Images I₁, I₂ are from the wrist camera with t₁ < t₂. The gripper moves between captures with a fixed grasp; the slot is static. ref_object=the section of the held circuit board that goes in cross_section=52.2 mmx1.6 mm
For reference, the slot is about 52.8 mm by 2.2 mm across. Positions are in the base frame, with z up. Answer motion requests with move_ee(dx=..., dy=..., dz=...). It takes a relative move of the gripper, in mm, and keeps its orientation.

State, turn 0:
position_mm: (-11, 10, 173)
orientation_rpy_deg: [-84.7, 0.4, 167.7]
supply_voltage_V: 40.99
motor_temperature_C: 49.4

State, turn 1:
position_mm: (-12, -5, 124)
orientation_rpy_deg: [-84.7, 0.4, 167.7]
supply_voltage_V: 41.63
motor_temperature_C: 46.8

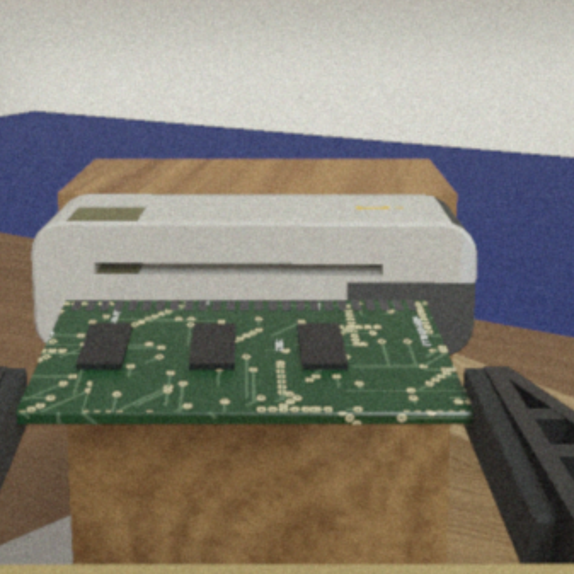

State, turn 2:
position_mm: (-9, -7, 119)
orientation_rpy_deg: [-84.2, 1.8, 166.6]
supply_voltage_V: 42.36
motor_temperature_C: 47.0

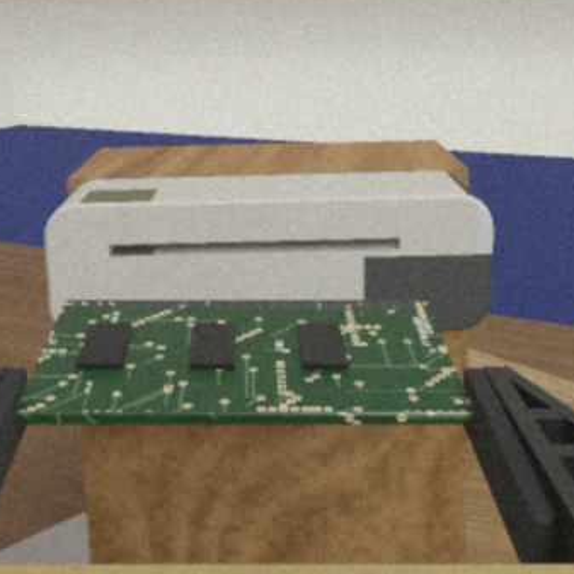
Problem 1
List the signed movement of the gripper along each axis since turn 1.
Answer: (3, -2, -5)
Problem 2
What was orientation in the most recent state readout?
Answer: [-84.2, 1.8, 166.6]
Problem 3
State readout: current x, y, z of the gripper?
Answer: (-9, -7, 119)
